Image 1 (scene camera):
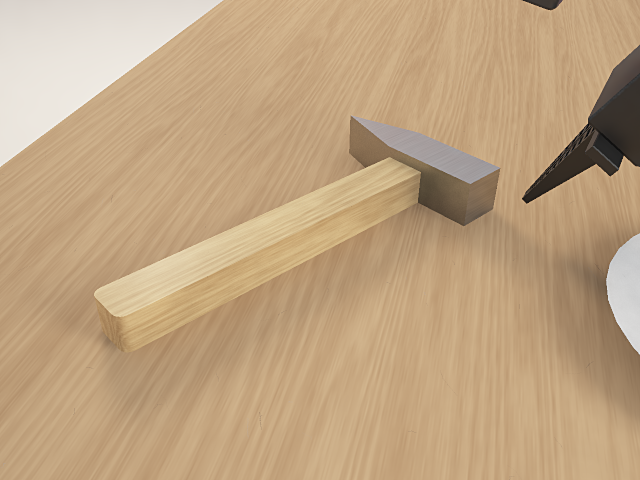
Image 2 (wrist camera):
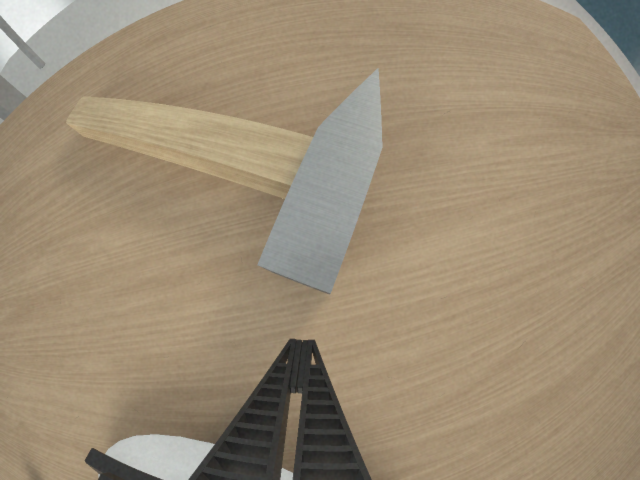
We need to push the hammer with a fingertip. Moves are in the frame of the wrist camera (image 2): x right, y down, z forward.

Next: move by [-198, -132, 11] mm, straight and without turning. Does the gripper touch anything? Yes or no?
No
